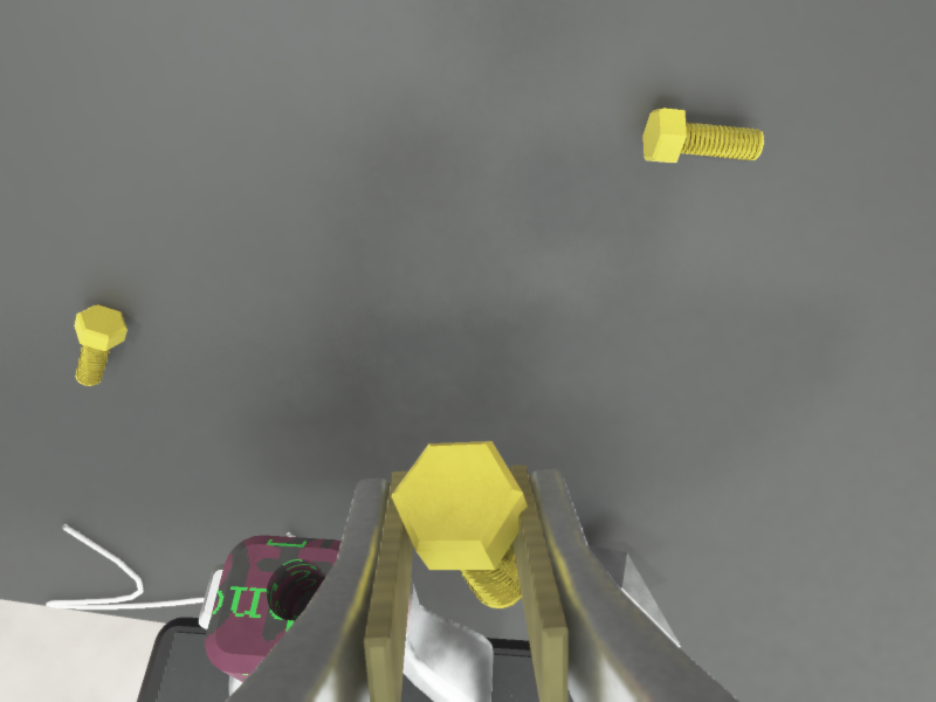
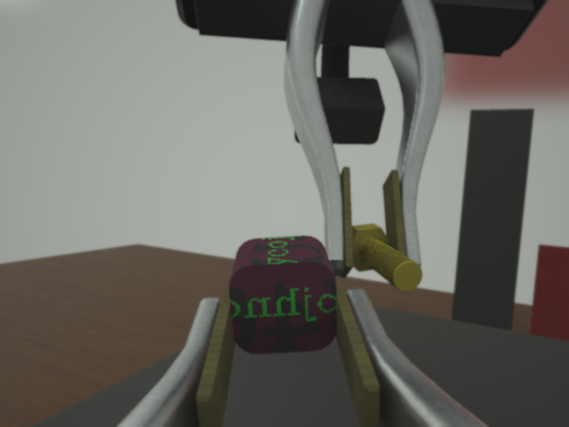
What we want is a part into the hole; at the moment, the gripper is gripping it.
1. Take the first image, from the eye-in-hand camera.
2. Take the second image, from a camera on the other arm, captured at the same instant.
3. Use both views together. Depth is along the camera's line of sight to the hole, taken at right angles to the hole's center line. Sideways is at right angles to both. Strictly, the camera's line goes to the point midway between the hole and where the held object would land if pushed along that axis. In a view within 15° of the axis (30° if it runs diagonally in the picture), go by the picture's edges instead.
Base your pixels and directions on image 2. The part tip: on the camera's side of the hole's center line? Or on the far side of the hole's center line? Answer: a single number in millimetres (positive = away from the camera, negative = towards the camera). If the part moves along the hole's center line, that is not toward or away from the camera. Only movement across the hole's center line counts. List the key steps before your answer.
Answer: Image 2: leading end at [408, 276], hole at [289, 278]
Image 1: leading end at [500, 580], hole at [296, 589]
Let g be the gap along the axis, d the offset away from image 2's camera, and s the offset to the right in image 2
s ≈ 25.7 mm
In image 2 it looks -2.2 mm out along the axis: 0.41 g - 0.86 d + 0.29 s = -2.2
In image 1 it looks -17.3 mm out along the axis: 0.35 g + 0.35 d - 0.87 s = -17.3
Solving: g = 2.2 mm, d = 12.3 mm
So: +12.3
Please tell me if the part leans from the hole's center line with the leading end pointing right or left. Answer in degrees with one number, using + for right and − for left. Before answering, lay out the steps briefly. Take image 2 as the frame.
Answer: Leading end at [408, 276]
20 mm back along its center line: [373, 252]
If it were straight, that would be at [386, 248]
The difference has a component of 14.2 px left
At about 3.56 px/mm, that's 14.2 / 3.56 = 4.0 mm
Its rear end leans asin(4.0 / 20) = 12° that way, so its leading end points right
So: +12
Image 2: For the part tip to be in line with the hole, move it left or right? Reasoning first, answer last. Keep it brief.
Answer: Leading end at [408, 276], hole at [289, 278]
Gap along the axis ≈ 2.2 mm
Pushed straight in, it lands at [411, 280]
Its miss has a component of 110.9 px right
Scale that way ≈ 4.32 px/mm
Offset = 110.9 / 4.32 = 25.7 mm
So: left
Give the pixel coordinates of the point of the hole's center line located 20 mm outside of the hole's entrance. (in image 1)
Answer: [258, 542]
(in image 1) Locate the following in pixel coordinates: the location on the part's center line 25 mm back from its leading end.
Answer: [460, 504]
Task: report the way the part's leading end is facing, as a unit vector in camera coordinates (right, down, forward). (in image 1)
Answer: [0.21, 0.59, 0.78]
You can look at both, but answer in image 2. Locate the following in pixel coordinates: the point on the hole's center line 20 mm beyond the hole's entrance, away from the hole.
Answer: [287, 248]
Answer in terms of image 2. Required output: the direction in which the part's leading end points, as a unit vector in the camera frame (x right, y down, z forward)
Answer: [0.22, 0.21, -0.95]
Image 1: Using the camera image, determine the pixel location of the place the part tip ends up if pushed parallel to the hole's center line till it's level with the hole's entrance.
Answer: [499, 584]
